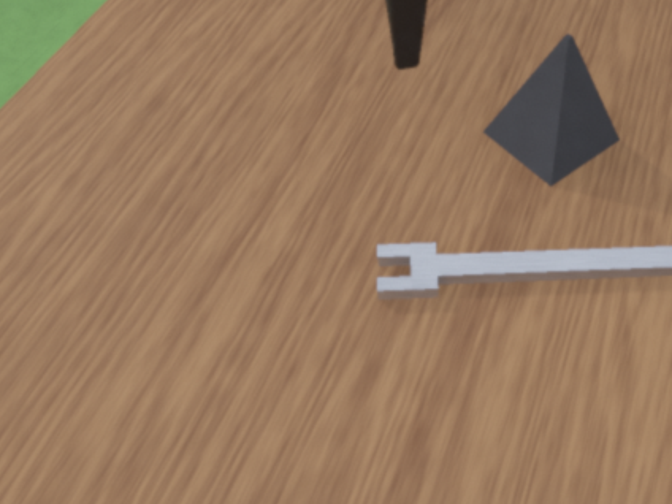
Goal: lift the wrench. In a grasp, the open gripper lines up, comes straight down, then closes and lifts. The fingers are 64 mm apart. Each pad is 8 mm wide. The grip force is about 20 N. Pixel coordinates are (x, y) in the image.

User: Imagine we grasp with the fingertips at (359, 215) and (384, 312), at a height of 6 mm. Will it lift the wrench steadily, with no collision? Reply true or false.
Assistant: false
